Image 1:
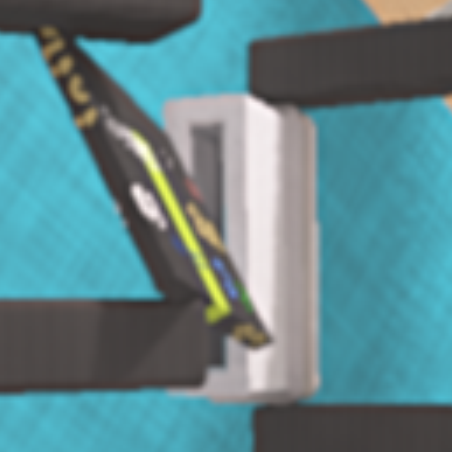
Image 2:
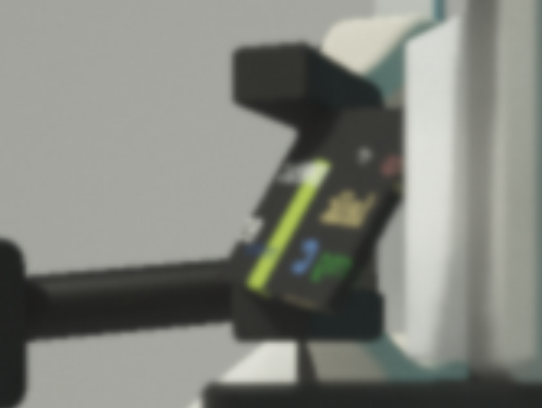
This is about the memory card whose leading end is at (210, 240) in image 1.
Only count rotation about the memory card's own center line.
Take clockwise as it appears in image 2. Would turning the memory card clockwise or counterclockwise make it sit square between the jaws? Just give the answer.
Counterclockwise

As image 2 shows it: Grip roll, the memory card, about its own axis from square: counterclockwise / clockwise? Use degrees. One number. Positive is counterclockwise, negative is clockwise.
-28

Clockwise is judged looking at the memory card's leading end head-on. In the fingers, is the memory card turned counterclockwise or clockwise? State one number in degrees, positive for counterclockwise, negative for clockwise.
-28
